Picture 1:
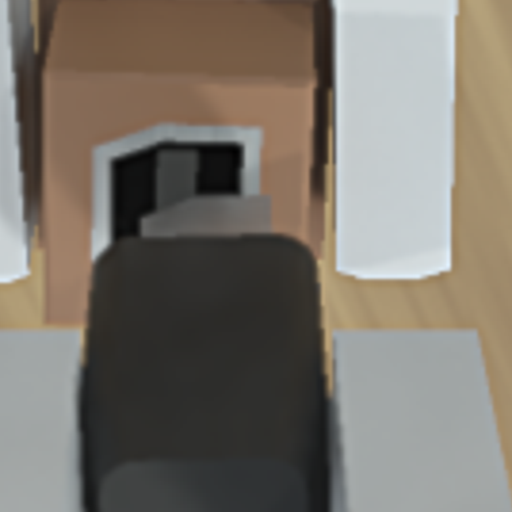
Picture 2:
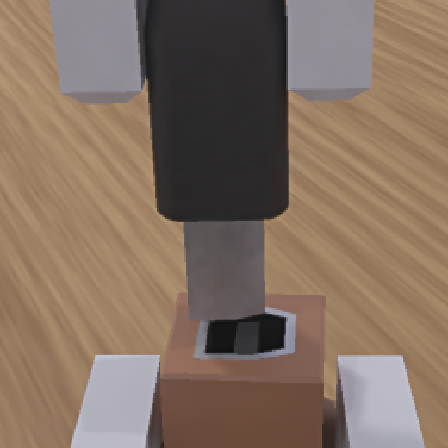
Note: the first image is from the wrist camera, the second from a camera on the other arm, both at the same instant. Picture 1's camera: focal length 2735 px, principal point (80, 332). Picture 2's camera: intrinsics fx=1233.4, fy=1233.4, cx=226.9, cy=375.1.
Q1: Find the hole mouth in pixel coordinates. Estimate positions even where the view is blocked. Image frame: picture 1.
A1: (175, 207)
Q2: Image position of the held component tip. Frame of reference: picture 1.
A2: (207, 260)
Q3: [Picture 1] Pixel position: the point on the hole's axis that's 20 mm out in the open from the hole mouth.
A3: (163, 362)
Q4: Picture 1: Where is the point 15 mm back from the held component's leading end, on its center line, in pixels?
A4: (207, 376)
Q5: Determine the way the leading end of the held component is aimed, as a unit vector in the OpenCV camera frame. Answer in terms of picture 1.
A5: [0.05, -0.43, 0.90]
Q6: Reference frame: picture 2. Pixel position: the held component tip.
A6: (228, 300)
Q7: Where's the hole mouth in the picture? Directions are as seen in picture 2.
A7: (246, 332)
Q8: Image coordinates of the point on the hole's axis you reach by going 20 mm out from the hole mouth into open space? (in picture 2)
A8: (245, 139)
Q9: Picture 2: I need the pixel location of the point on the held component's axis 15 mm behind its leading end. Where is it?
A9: (222, 159)
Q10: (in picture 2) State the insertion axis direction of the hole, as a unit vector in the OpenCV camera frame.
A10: [0.02, 0.83, 0.55]
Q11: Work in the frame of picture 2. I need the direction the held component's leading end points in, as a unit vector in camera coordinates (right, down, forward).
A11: [0.03, 0.83, 0.56]
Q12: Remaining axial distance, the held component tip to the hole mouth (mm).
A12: 2.2 mm
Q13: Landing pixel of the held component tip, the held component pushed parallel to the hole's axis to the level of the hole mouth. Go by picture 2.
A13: (228, 319)
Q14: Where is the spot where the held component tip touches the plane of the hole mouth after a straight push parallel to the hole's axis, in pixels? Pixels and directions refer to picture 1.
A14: (208, 245)
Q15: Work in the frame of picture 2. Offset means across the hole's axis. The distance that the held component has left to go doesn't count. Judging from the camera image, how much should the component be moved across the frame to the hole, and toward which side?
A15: 1.8 mm toward the right
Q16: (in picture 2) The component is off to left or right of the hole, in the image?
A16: Left
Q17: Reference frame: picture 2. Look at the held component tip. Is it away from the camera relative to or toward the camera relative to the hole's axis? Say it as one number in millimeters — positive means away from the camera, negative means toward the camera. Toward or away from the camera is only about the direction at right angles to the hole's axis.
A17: 2.4
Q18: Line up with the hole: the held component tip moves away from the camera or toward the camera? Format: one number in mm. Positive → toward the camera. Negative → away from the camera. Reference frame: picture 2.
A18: 2.4
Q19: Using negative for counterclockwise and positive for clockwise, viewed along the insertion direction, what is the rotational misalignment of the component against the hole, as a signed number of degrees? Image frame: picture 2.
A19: -3.4°
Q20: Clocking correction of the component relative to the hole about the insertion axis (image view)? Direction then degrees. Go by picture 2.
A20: CW 3.4 deg
